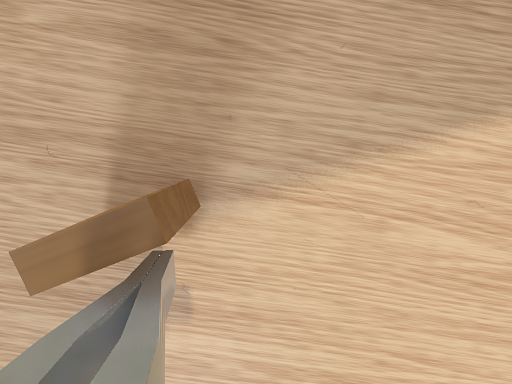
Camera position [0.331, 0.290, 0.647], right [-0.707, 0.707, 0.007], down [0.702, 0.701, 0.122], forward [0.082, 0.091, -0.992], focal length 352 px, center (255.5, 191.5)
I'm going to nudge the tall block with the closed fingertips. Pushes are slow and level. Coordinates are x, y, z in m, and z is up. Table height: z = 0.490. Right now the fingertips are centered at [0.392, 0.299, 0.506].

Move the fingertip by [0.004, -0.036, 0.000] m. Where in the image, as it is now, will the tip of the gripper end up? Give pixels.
[93, 216]

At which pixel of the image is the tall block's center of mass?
[128, 223]

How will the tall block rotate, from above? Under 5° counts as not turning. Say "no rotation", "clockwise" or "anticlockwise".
clockwise
